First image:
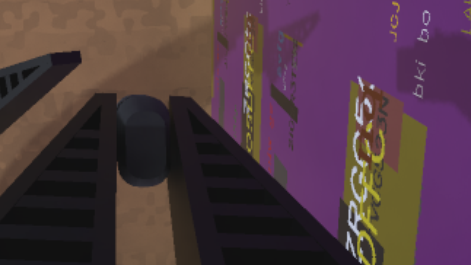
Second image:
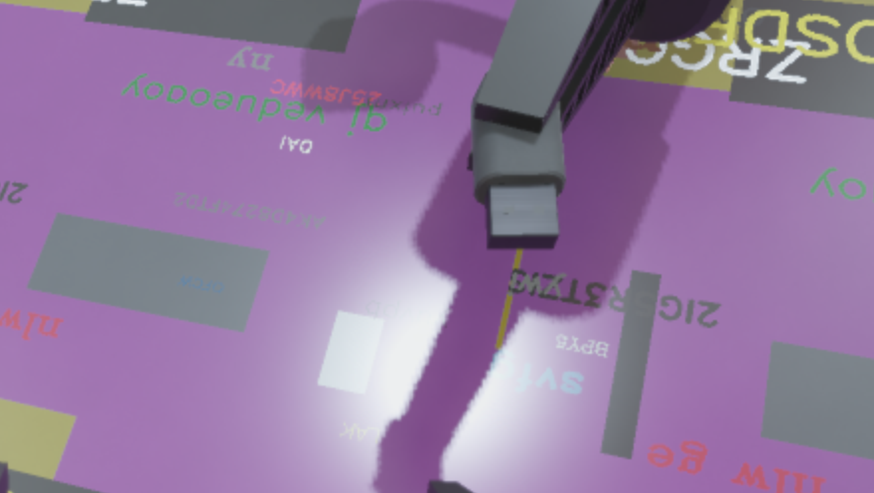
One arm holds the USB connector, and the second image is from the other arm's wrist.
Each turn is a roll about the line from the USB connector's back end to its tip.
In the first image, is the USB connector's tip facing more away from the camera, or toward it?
away

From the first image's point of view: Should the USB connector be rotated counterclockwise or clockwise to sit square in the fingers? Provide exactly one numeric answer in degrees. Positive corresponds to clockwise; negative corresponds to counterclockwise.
+4
